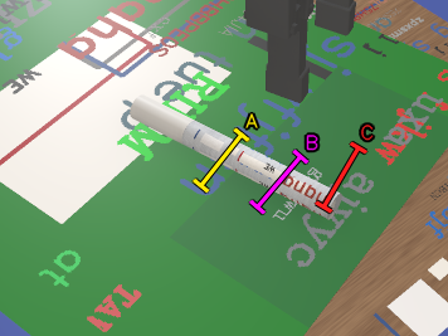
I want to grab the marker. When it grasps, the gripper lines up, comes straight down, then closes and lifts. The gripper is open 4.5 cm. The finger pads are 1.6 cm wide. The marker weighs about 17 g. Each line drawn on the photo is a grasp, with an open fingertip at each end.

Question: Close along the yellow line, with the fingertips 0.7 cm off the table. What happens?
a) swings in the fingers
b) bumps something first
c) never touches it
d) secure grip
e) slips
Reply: d
